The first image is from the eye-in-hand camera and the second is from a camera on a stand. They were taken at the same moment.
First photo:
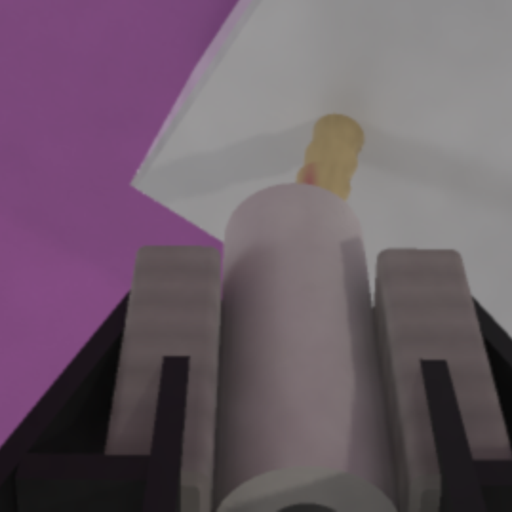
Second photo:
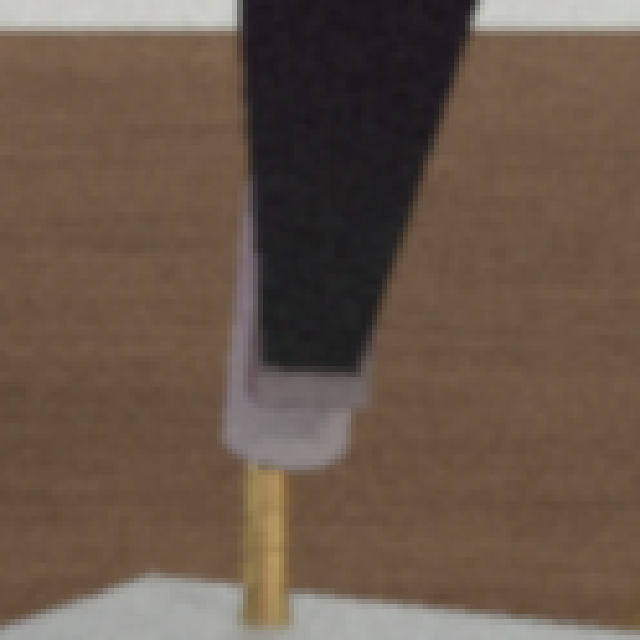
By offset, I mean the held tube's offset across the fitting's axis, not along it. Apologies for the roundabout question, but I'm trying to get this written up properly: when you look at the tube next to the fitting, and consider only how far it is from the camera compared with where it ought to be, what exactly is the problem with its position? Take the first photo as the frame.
It's too close to the camera

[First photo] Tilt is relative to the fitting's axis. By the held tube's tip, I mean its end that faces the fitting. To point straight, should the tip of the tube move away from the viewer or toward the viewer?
toward

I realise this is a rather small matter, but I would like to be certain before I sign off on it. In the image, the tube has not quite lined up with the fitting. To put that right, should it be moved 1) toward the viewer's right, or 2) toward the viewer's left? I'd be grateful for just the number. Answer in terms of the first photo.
1

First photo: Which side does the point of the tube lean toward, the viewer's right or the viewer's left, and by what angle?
The viewer's left, 13°

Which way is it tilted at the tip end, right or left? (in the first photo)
left
